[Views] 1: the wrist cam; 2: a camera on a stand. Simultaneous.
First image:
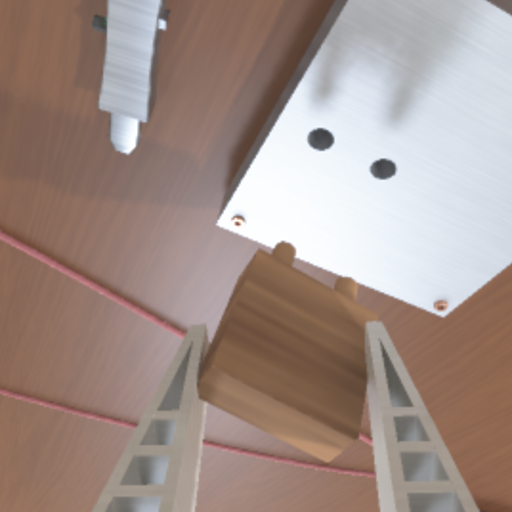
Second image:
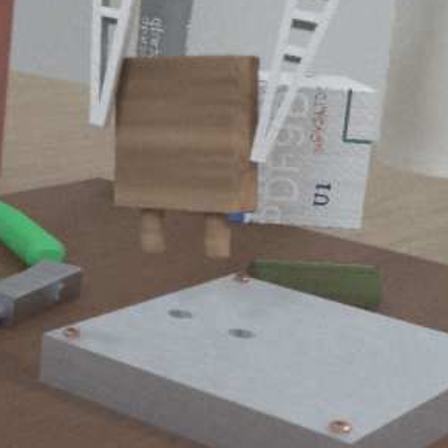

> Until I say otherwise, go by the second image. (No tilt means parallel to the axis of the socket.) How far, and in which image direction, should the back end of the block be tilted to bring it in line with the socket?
6° to the right
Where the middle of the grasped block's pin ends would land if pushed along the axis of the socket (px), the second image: (174, 341)
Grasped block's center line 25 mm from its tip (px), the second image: (184, 161)
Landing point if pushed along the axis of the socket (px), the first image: (322, 206)
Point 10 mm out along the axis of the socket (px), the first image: (350, 178)
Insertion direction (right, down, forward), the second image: [-0.08, 0.98, 0.17]
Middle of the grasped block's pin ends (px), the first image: (316, 266)
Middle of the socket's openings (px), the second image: (210, 323)
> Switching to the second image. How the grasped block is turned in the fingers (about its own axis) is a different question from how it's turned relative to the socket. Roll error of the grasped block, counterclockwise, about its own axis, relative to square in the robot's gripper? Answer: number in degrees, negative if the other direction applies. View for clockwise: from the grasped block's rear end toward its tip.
-30
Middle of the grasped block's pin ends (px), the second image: (184, 254)
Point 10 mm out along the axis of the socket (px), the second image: (214, 290)
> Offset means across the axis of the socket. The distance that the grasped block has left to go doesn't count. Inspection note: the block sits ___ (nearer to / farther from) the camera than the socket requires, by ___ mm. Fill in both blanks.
Nearer to, 20 mm
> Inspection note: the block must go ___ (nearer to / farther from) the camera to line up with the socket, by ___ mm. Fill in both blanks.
Farther from, 20 mm
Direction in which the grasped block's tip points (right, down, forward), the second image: [-0.01, 1.00, 0.01]
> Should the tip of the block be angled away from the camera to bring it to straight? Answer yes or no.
yes
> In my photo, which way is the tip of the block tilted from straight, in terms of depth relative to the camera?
Toward the camera
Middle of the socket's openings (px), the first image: (352, 154)
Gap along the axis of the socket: 25 mm
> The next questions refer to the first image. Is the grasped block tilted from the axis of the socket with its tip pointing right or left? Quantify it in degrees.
6° right
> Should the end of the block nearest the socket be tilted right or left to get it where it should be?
left
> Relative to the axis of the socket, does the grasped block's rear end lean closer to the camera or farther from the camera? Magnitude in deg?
8° closer
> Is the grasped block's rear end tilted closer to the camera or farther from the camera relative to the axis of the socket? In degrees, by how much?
8° closer
